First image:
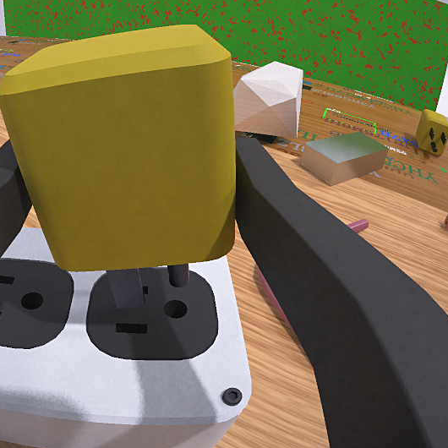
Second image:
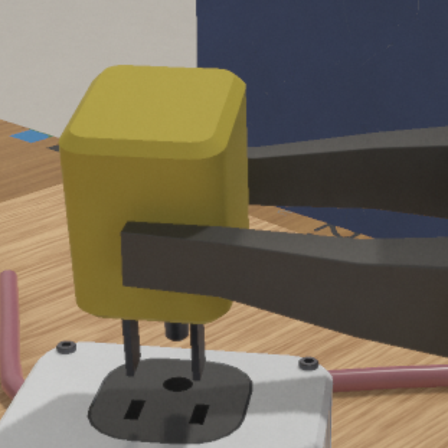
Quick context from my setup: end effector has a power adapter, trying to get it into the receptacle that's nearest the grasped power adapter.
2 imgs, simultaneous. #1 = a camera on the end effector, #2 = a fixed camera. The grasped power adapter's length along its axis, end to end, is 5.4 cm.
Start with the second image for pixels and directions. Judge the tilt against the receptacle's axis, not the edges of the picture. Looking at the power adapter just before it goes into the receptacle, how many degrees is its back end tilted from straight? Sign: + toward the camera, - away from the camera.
+9°

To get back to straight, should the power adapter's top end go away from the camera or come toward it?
Away

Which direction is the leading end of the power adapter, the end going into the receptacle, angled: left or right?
right

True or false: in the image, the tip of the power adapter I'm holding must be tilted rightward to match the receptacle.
False
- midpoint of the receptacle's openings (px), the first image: x=152, y=308
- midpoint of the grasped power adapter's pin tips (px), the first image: x=154, y=283
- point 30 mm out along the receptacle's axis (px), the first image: x=158, y=216
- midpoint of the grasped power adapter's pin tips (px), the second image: x=171, y=353
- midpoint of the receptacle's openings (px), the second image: x=172, y=398
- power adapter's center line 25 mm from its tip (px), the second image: x=164, y=244
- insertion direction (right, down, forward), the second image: [-0.01, 0.93, 0.38]
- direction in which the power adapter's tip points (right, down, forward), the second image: [0.01, 0.86, 0.52]
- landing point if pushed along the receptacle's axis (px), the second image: x=172, y=398
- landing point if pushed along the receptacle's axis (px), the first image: x=152, y=308

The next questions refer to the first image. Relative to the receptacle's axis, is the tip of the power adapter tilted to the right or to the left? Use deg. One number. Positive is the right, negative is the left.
9

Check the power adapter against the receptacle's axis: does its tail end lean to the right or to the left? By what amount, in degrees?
9° left
